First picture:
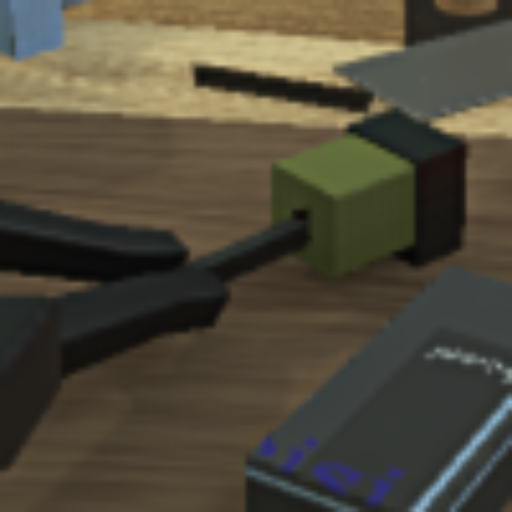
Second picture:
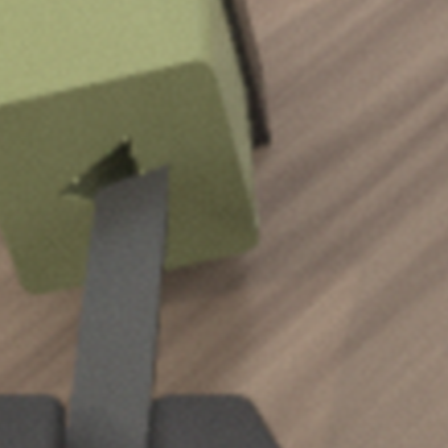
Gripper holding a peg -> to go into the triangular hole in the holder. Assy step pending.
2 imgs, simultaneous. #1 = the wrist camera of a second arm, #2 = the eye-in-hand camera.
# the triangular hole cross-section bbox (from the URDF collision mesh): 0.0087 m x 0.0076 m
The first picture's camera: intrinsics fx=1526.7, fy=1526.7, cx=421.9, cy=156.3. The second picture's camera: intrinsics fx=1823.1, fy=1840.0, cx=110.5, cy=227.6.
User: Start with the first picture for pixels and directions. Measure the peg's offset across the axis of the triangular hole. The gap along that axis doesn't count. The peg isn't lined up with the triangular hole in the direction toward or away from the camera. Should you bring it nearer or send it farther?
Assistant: Farther
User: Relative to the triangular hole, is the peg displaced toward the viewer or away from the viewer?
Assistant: Toward the viewer
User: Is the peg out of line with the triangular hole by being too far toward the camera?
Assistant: Yes
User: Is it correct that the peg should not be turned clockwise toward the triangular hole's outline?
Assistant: Yes
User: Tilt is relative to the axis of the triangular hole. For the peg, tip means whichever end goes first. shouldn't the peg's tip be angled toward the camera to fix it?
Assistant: no
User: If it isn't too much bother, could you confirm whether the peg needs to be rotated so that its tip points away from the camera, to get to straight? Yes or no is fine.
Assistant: Yes
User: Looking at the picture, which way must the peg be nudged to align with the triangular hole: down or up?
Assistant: Up
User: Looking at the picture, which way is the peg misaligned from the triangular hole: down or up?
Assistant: Down
